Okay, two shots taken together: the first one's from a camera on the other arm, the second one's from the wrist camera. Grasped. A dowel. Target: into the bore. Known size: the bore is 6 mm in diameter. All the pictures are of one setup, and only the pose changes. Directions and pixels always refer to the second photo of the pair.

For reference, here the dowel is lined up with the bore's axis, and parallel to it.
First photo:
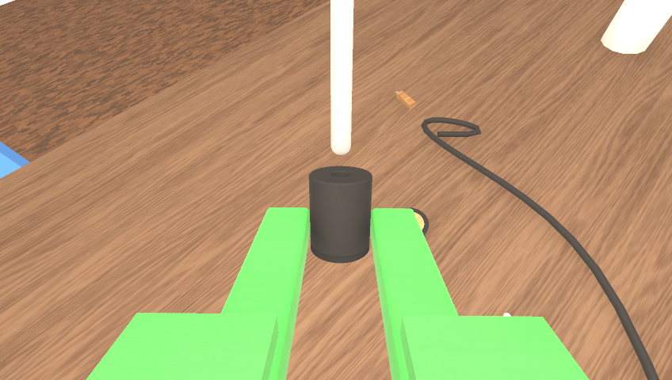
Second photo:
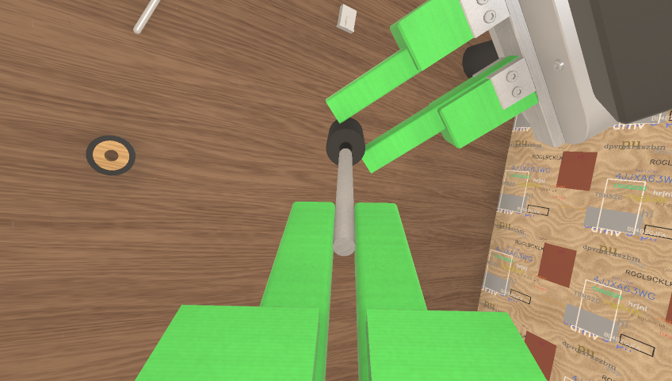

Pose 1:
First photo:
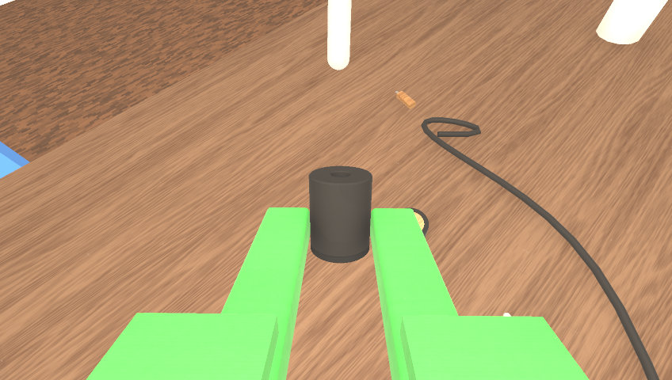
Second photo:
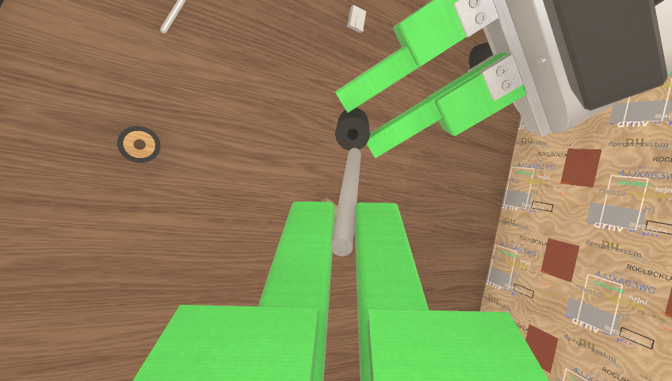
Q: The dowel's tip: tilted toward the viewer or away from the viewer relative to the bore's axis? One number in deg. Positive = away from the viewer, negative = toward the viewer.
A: -0.2
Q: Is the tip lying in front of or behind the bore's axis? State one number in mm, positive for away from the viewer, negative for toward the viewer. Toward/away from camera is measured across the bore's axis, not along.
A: 0.0
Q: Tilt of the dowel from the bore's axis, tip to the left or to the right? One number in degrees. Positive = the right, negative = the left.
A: 2.2
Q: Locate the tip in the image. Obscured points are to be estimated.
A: (354, 152)
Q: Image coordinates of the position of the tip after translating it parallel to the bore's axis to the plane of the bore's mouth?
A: (355, 134)

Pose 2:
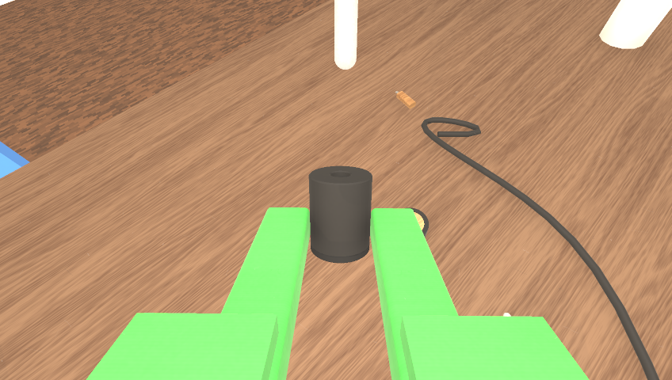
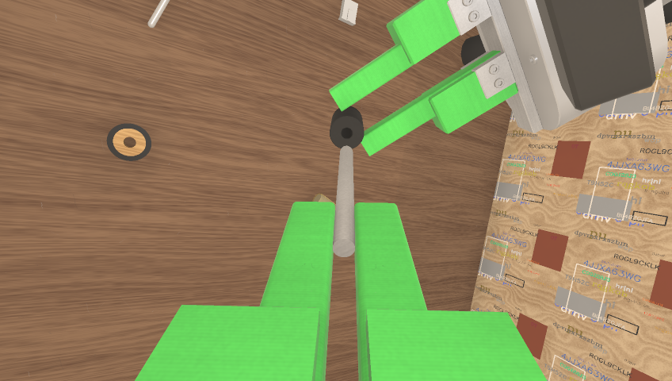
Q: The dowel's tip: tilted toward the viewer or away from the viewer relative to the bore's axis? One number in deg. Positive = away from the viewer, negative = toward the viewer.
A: 0.3
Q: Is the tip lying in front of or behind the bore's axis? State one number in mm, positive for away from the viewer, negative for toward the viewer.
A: -1.2
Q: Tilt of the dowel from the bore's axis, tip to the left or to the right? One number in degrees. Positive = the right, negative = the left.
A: 0.1
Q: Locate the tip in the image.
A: (346, 150)
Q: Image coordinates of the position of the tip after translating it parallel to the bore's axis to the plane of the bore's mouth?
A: (346, 131)

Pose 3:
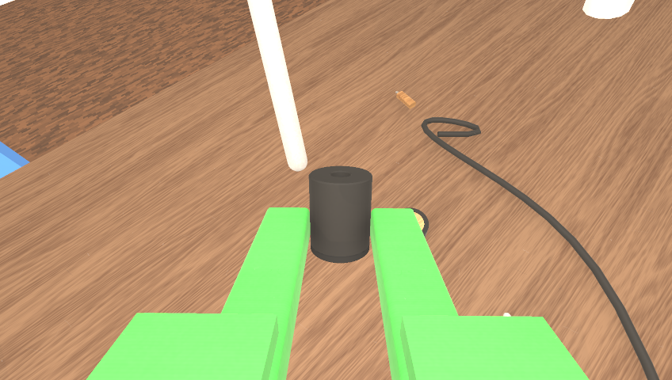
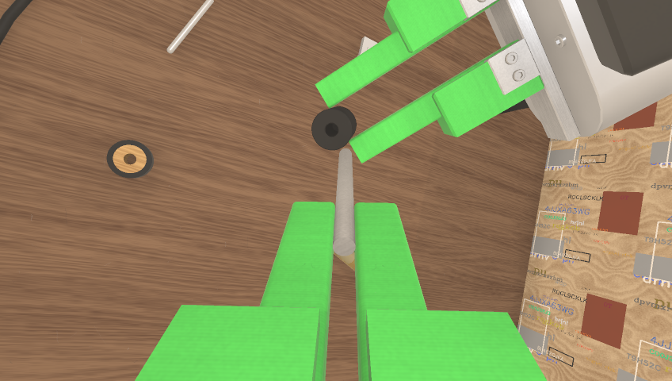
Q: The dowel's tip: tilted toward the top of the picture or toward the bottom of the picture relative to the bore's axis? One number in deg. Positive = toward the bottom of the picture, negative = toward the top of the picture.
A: -8.6
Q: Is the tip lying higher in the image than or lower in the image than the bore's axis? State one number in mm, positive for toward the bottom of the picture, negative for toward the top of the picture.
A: 9.9
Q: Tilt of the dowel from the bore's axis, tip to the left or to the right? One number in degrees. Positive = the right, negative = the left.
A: -6.4
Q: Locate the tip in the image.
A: (345, 152)
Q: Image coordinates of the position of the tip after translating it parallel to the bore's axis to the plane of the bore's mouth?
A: (345, 152)

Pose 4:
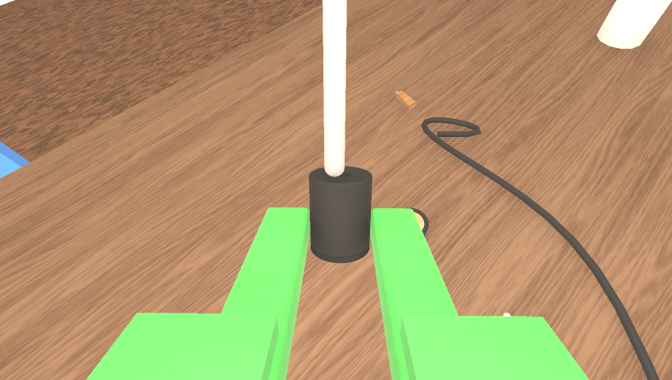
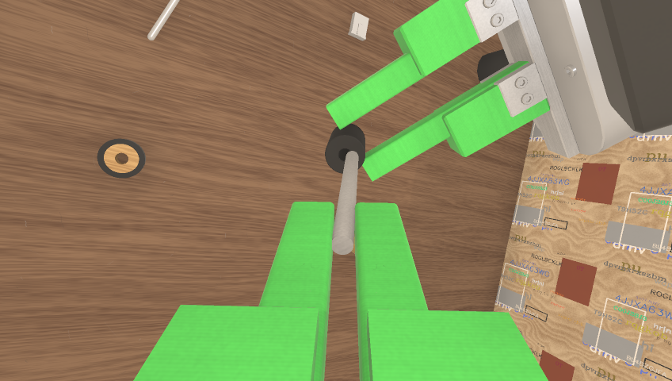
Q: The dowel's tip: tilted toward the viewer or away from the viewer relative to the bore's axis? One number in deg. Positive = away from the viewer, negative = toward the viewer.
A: 0.0
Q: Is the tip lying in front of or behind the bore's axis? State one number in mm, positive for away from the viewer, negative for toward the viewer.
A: -0.5
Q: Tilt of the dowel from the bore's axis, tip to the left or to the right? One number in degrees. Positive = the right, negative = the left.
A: 0.0
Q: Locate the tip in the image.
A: (352, 155)
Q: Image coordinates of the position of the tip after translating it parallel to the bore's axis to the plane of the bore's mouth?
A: (352, 155)
